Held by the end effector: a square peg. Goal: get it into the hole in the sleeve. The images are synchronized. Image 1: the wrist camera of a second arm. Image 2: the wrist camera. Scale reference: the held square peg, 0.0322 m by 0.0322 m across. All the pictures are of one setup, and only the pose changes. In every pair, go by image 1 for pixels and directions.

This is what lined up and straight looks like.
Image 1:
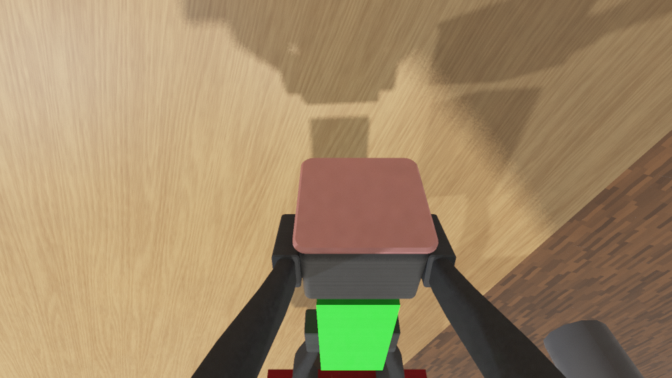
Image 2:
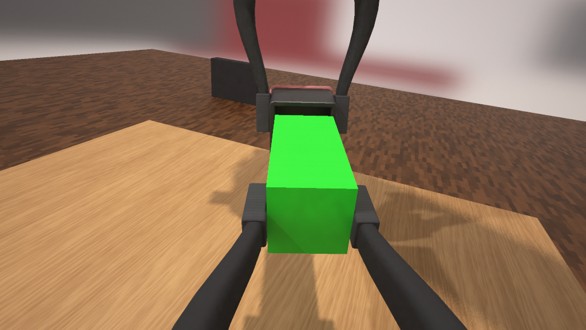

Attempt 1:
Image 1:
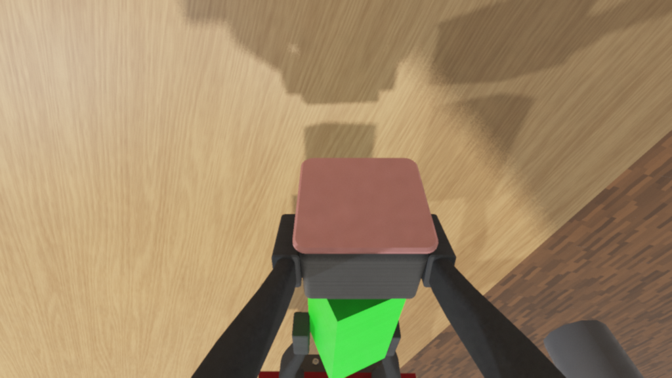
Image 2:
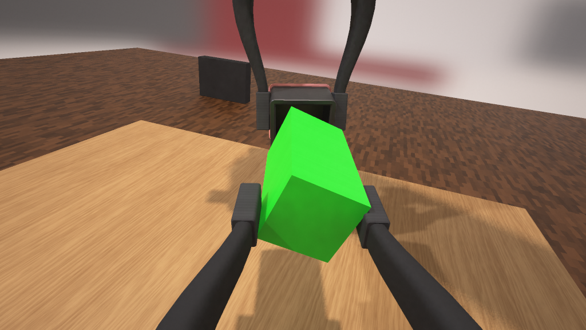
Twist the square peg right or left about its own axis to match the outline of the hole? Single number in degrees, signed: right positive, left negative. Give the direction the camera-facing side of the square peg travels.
-24.4
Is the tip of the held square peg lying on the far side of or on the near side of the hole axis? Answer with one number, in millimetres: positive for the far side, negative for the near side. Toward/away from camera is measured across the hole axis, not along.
0.1
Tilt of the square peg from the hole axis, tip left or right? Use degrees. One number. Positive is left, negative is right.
-2.2
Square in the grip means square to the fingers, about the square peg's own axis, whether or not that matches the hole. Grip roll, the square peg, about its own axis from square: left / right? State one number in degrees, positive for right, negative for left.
24.4
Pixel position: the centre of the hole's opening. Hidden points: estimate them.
(357, 252)
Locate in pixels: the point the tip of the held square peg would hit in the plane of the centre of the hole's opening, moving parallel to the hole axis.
(357, 252)

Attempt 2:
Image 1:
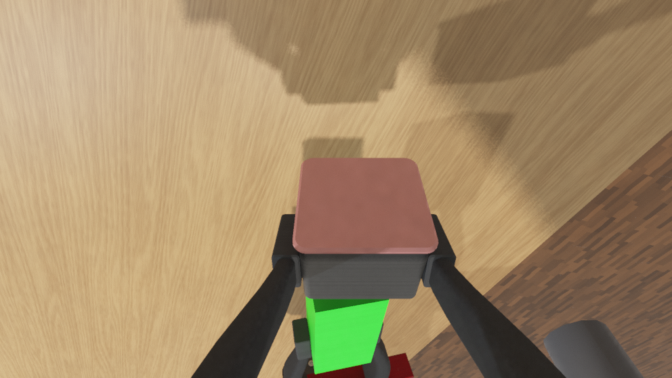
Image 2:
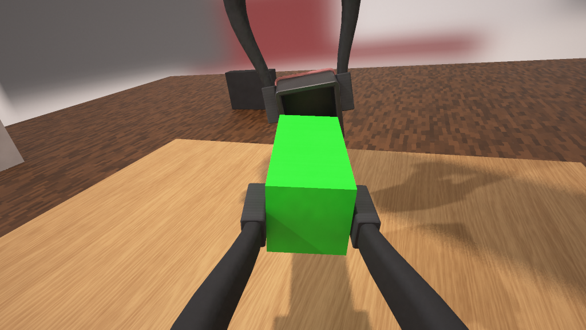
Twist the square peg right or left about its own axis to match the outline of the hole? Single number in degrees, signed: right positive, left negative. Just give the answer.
-11.7
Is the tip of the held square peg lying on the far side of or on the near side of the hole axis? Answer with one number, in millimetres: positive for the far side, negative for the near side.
5.2
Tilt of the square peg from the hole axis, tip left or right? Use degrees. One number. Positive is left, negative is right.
-2.3
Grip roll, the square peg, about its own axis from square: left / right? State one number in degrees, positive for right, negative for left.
0.0
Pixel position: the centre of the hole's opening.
(357, 252)
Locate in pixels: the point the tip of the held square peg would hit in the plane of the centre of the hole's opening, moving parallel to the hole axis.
(345, 241)

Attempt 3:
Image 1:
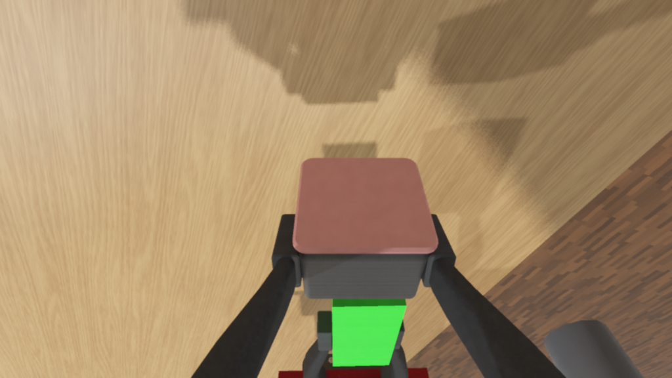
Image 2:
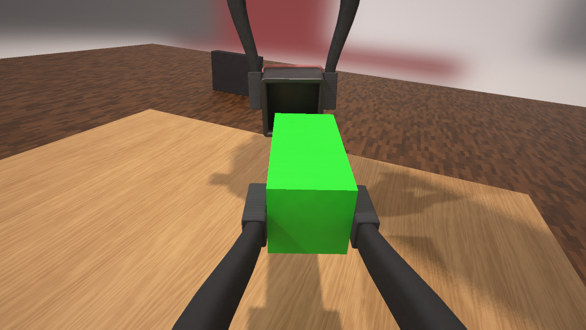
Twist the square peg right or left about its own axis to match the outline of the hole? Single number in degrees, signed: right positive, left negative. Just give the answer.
-1.2
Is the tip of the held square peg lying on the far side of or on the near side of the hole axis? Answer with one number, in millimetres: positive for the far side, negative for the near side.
8.5
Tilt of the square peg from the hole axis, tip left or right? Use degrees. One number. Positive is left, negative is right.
0.0
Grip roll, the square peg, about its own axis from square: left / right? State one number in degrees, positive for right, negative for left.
0.0
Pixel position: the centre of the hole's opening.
(357, 252)
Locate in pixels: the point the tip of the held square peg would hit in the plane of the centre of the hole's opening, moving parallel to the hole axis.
(370, 236)
